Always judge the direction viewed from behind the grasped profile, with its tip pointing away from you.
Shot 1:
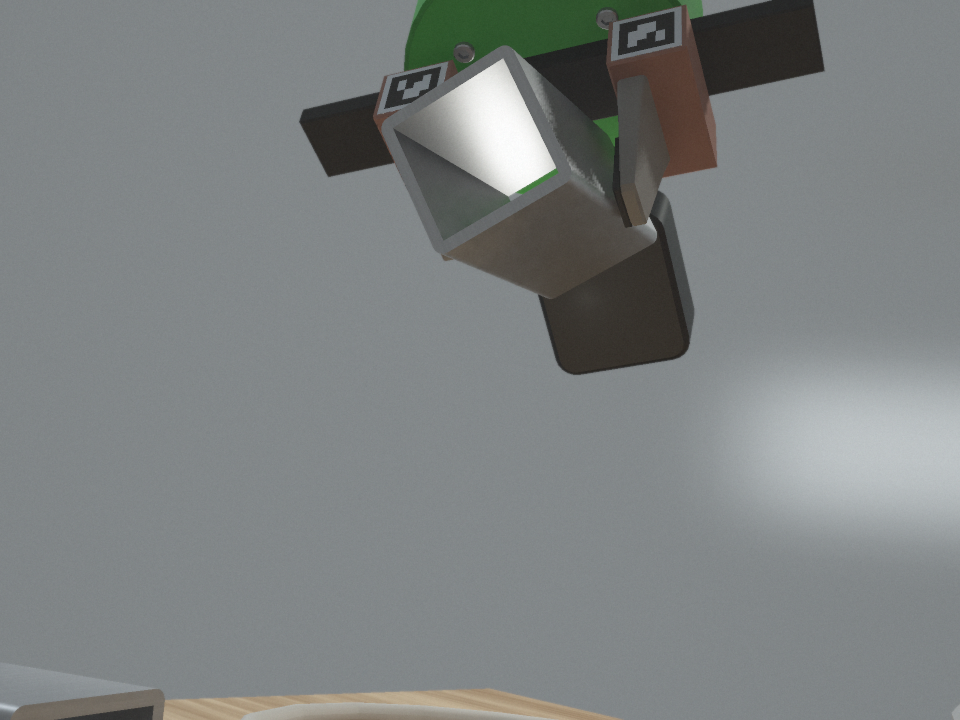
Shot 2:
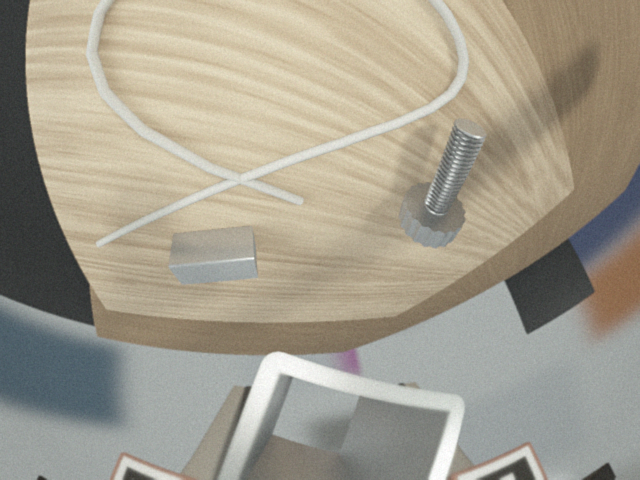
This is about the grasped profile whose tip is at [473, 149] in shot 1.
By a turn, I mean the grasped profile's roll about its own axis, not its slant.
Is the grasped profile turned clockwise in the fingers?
yes

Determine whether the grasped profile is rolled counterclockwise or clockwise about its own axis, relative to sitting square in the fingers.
clockwise
